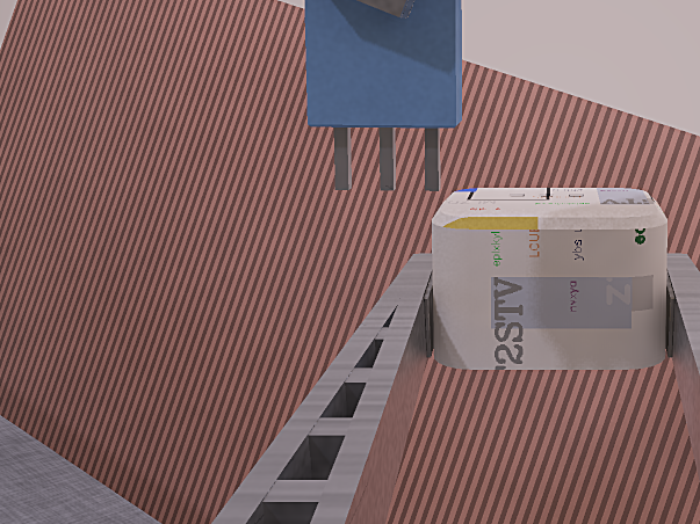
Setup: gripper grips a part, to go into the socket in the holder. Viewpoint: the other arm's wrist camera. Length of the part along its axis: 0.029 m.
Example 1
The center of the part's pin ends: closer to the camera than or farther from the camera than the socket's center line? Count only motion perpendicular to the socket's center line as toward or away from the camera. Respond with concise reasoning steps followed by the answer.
Tip at (388, 189), socket at (546, 195)
Gap along the axis ≈ 9.9 mm
Pushed straight in, it lands at (390, 273)
Its miss has a component of 72.9 px closer to the camera
Scale that way ≈ 1.55 px/mm
Offset = 72.9 / 1.55 = 47.0 mm
Answer: closer

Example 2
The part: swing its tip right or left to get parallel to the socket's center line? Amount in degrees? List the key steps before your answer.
Tip at (388, 189)
10 mm back along its center line: (386, 101)
If it were straight, that would be at (386, 101)
The difference has a component of 0.7 px right
At about 9.01 px/mm, that's 0.7 / 9.01 = 0.1 mm
Its tail end leans asin(0.1 / 10) = 1° that way, so its tip points left
Answer: 1° right

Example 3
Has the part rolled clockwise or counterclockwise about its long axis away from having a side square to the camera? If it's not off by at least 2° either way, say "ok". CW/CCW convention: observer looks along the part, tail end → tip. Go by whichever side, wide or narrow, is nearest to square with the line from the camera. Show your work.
Across its tip, its midline runs from (336, 188) to (439, 189)
Square to the camera, that would run from (335, 190) to (439, 188)
So it's rolled about 11° clockwise
Answer: clockwise
